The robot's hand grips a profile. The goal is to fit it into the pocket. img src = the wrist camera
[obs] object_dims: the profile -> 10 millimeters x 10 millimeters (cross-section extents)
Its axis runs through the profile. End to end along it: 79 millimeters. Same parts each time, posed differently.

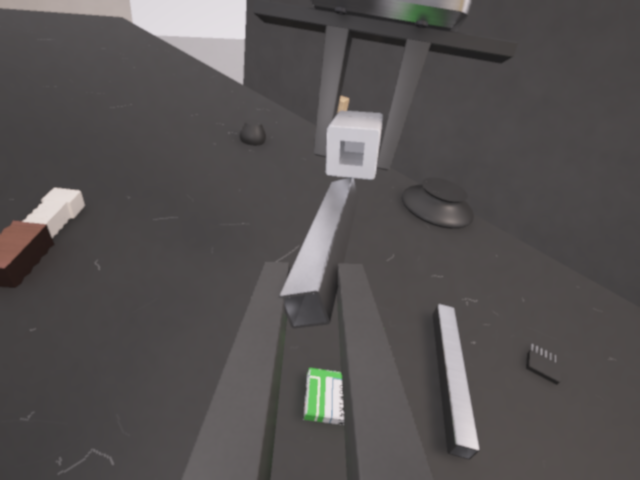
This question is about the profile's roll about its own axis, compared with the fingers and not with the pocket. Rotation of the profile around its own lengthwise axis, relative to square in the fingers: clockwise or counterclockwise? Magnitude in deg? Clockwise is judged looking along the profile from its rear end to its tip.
counterclockwise, 19°
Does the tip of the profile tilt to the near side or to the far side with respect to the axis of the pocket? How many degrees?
far side, 3°
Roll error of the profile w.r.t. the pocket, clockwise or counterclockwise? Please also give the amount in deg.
counterclockwise, 20°

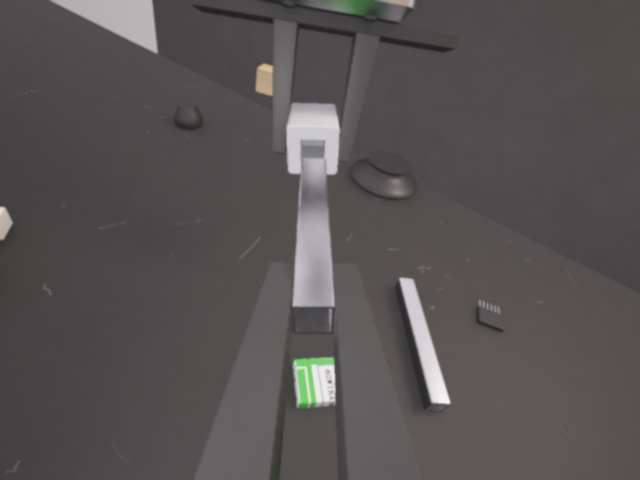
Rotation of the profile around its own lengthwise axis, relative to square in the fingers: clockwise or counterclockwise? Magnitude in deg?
0°
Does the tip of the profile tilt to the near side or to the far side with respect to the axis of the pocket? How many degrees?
0°
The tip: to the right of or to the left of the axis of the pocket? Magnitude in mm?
0 mm
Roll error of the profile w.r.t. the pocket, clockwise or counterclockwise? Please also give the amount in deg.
0°

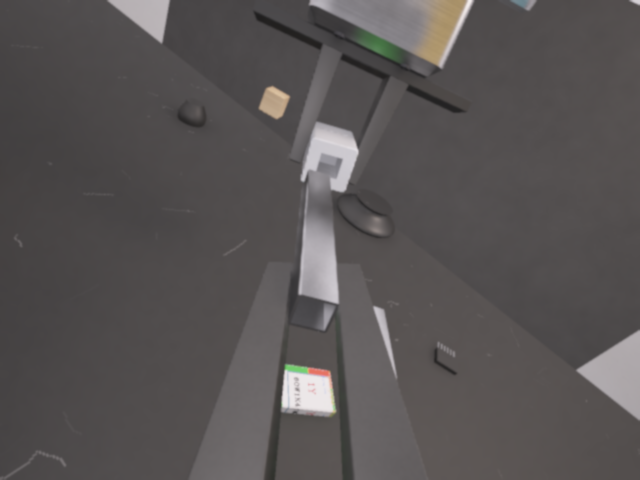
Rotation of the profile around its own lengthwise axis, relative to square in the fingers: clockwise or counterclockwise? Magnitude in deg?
clockwise, 17°
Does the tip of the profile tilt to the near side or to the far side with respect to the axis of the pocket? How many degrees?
0°
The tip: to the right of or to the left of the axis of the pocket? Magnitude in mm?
left, 6 mm
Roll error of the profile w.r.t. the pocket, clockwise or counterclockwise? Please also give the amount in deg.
clockwise, 3°

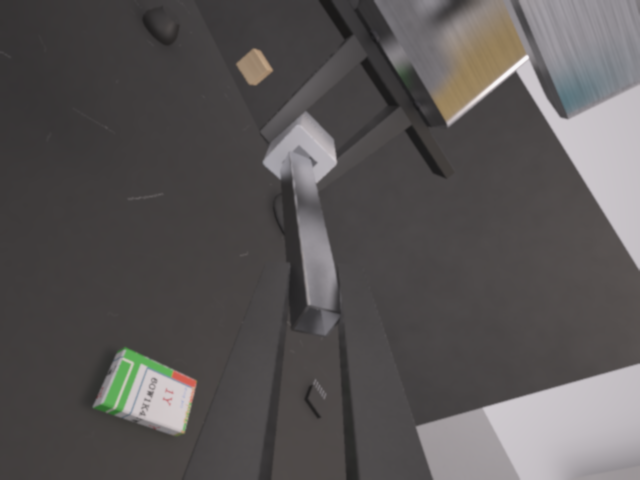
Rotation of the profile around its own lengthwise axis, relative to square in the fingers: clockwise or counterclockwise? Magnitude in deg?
clockwise, 26°
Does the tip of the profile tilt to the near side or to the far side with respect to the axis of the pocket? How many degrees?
near side, 6°
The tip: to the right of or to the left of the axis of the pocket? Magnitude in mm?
left, 2 mm
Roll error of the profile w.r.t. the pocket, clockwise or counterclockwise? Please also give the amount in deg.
counterclockwise, 18°

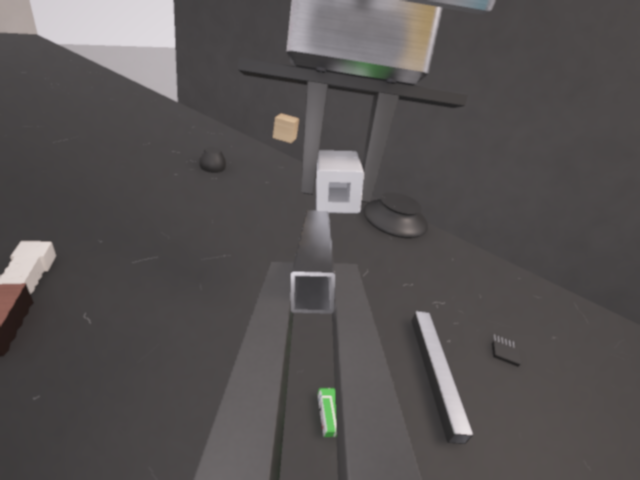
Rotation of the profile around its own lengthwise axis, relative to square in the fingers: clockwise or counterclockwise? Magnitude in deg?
0°
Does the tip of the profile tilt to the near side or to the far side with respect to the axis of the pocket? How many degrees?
far side, 16°
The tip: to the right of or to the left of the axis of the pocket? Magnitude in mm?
left, 11 mm
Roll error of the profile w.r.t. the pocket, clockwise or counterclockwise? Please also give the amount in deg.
0°

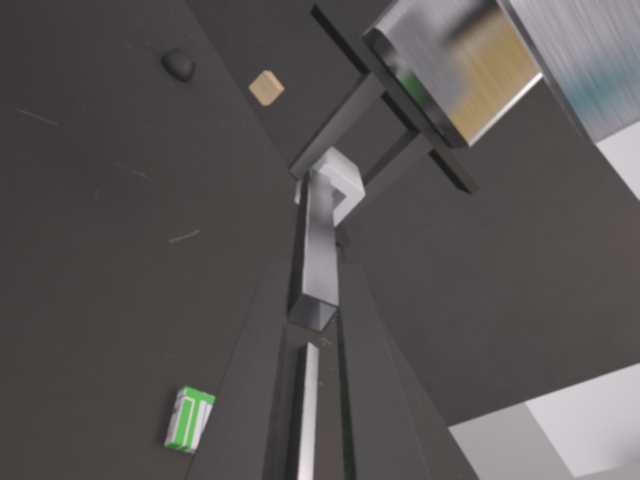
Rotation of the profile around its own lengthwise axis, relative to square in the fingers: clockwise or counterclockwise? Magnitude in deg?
clockwise, 25°
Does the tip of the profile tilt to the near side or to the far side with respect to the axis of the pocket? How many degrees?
0°
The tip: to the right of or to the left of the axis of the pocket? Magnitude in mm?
left, 6 mm
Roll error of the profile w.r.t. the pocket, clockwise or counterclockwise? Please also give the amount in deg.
counterclockwise, 12°

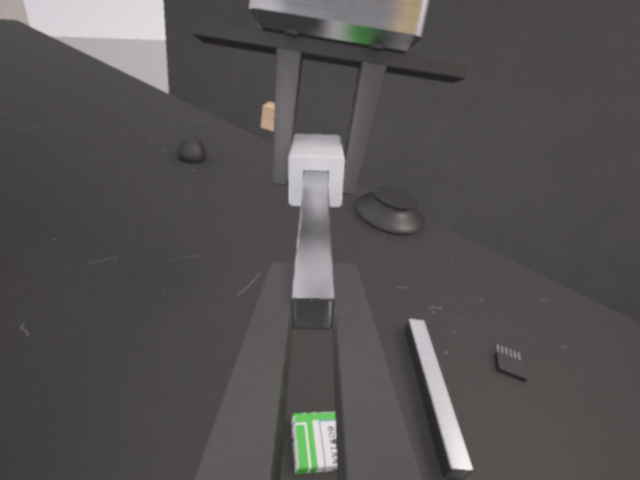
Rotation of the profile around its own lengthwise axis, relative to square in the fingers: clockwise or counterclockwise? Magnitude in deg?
0°
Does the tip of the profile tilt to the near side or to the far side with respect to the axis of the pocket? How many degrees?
0°
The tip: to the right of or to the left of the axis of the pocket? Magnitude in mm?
0 mm
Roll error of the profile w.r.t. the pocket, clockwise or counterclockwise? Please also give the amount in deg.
0°

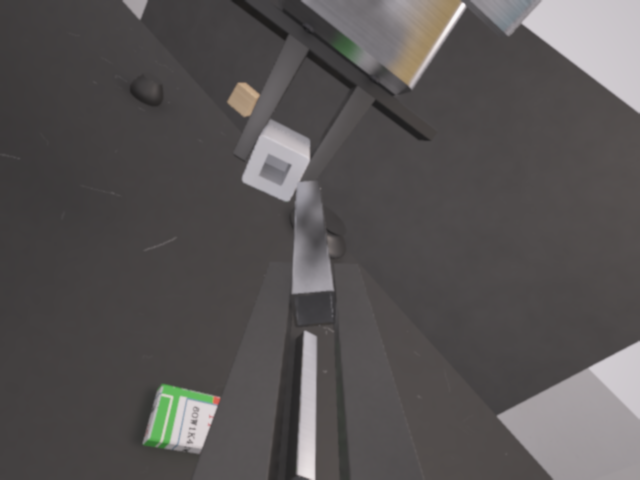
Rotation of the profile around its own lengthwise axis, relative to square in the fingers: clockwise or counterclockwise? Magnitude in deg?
counterclockwise, 6°
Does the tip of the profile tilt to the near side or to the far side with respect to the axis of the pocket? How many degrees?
far side, 2°
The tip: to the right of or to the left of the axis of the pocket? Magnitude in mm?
right, 16 mm
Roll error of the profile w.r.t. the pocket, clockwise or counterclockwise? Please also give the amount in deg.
counterclockwise, 32°
